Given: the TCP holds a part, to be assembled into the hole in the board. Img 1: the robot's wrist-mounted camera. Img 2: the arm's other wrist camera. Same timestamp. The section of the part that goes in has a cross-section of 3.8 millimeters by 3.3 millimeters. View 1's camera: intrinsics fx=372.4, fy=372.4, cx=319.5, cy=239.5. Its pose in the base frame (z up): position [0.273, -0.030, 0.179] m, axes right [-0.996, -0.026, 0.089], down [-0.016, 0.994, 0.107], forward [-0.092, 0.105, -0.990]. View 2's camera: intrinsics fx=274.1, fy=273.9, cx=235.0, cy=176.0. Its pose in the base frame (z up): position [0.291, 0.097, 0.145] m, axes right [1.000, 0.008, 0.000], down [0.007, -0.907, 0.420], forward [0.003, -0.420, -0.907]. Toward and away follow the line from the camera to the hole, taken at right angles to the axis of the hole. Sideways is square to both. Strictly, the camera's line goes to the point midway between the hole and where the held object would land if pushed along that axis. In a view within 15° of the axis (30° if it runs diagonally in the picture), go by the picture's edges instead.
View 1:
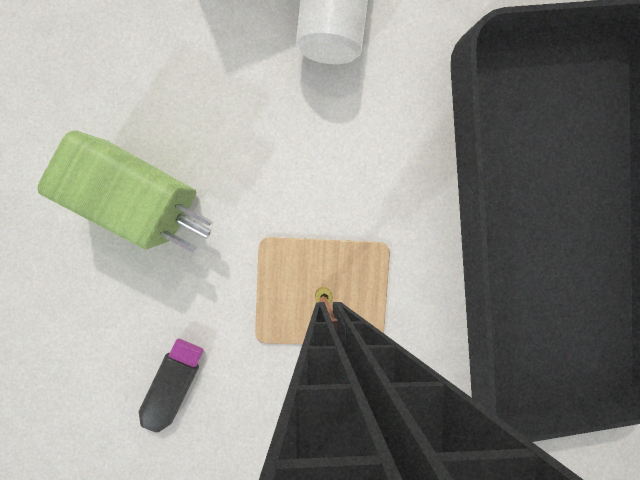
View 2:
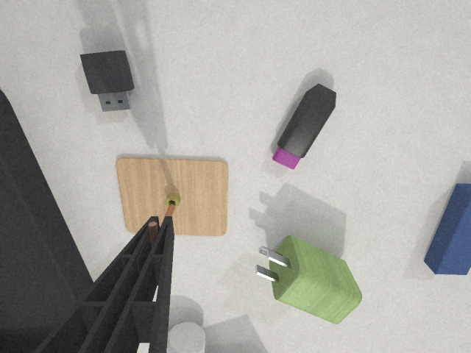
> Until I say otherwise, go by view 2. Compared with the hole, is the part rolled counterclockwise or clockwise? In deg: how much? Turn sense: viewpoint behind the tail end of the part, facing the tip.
Unclear from this view: probably between 9° clockwise and 22° counterclockwise. I'd look again from closer, or from another side.
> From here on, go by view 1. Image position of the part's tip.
(323, 299)
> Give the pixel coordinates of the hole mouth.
(324, 297)
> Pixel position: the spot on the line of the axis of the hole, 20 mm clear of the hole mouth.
(329, 310)
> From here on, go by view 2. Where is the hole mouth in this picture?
(171, 203)
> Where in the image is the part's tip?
(172, 206)
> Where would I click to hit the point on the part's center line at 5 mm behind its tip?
(170, 211)
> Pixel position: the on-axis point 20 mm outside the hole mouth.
(163, 223)
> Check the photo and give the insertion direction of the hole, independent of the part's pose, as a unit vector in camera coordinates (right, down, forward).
[0.00, -0.42, 0.91]
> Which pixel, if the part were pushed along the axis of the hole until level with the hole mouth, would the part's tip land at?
(173, 203)
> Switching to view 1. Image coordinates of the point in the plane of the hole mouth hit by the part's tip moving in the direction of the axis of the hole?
(322, 297)
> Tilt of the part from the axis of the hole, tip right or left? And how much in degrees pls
Can't tell exactly from this view: somewhere between 28° left and 9° right. A closer look or another angle would help.
